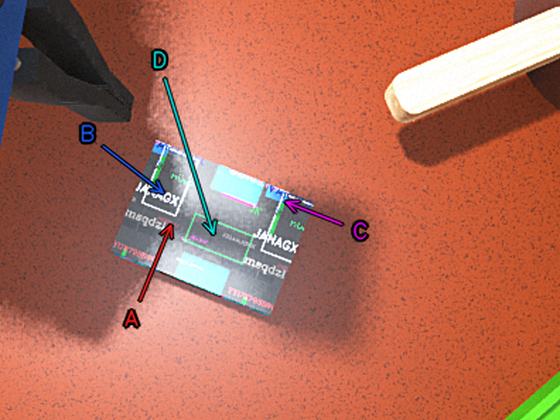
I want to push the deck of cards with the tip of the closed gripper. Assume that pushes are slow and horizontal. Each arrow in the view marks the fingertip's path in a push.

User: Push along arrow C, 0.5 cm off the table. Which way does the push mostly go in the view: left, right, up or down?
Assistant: left

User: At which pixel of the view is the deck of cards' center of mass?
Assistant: [212, 229]

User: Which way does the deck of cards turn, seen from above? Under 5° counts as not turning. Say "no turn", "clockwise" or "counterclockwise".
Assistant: counterclockwise
